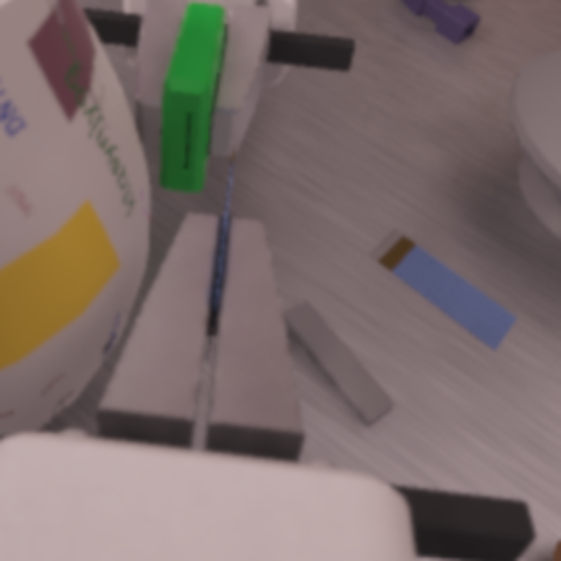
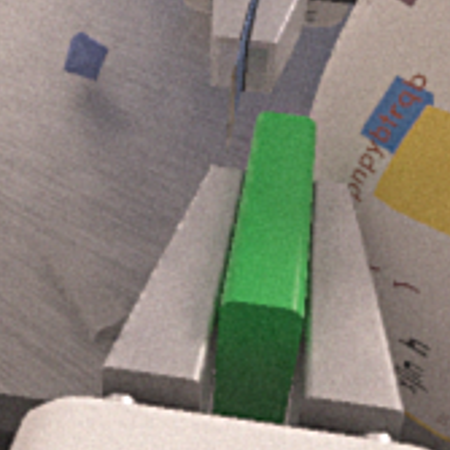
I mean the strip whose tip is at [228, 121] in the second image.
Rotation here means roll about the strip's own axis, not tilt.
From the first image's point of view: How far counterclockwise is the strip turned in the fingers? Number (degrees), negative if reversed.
-1
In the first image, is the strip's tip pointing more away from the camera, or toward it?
Away
